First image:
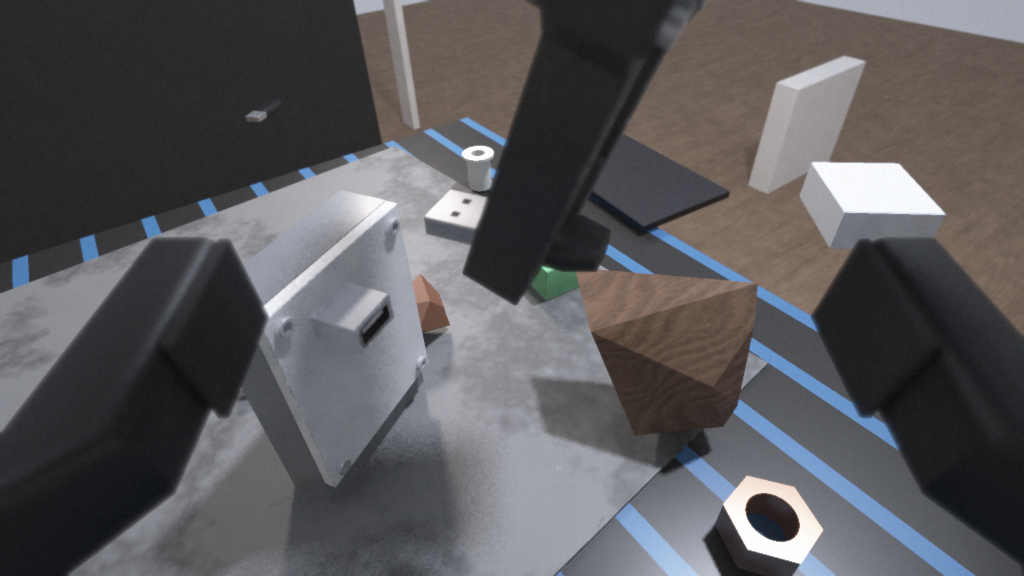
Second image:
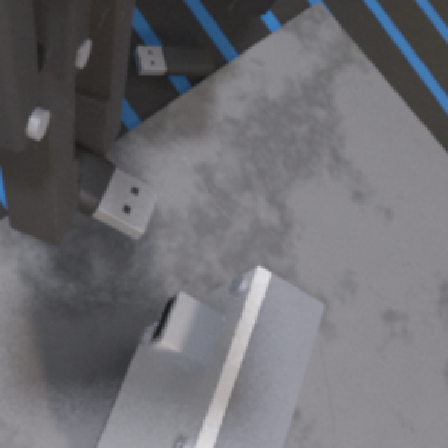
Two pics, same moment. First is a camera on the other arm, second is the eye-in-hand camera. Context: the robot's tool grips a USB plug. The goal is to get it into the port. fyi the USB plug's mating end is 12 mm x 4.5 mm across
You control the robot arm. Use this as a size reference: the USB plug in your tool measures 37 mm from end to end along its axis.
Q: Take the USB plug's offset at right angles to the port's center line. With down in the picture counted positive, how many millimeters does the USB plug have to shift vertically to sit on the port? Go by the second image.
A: 20.9 mm

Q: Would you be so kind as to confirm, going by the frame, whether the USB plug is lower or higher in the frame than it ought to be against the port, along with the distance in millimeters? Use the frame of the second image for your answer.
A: Higher, 20.9 mm

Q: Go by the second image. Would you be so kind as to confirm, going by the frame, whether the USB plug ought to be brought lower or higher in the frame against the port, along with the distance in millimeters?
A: Lower, 20.9 mm

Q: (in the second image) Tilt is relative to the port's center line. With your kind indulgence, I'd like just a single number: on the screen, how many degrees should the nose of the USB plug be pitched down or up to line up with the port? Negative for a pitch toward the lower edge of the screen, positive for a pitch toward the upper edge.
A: -2°

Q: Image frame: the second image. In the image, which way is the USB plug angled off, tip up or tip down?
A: Tip up

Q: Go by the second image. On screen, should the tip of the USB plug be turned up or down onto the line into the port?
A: down

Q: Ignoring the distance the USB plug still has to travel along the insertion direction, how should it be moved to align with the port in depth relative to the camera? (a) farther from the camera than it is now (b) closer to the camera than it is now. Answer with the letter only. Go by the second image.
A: a

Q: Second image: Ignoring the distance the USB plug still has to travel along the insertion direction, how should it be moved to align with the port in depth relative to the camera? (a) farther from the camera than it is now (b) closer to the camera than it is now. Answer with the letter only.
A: a
